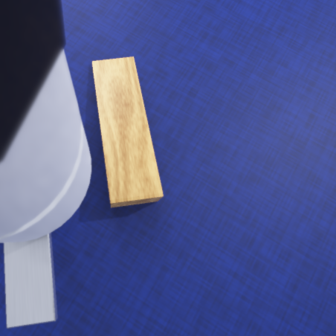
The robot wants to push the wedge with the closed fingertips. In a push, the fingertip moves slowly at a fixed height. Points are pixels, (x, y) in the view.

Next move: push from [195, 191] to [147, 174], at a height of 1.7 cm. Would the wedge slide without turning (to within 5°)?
No
